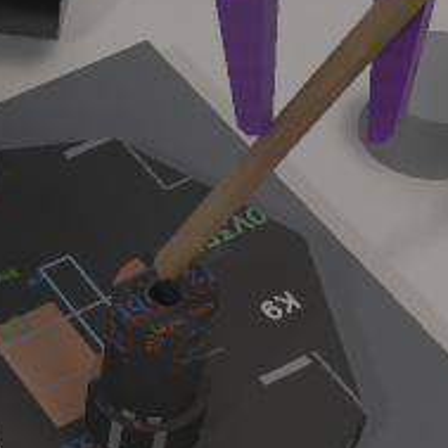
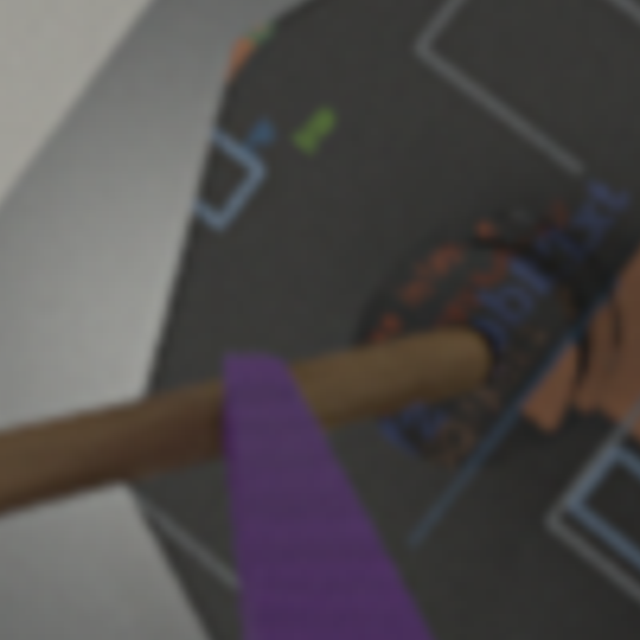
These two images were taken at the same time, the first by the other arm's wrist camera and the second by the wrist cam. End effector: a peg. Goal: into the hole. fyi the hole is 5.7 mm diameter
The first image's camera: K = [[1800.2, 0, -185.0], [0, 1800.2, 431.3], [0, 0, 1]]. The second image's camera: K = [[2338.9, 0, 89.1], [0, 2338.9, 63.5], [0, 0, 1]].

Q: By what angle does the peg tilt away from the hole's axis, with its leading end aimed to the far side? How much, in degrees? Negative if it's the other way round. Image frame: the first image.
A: 1
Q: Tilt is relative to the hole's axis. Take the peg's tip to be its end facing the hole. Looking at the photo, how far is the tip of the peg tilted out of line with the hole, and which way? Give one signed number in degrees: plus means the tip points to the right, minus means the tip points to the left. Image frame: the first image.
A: -21°
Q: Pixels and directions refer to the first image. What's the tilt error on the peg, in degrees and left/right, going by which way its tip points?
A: 21° left
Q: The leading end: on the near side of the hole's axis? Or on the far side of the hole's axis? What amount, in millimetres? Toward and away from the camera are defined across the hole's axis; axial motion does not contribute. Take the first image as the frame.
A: 0.3 mm to the near side
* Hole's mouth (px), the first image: (166, 292)
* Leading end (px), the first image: (167, 265)
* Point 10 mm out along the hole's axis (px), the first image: (173, 254)
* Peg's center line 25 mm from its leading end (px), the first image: (243, 179)
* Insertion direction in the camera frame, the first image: [0.04, 0.58, 0.82]
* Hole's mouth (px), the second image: (462, 357)
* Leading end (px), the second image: (460, 359)
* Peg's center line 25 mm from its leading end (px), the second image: (292, 401)
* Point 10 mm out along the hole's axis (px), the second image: (448, 368)
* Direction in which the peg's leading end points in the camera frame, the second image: [0.59, -0.01, 0.80]
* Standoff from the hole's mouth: 7.4 mm
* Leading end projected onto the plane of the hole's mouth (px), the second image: (470, 352)
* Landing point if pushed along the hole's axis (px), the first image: (162, 293)
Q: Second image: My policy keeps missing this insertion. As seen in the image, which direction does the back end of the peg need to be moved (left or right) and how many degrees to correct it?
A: Right, 21 degrees
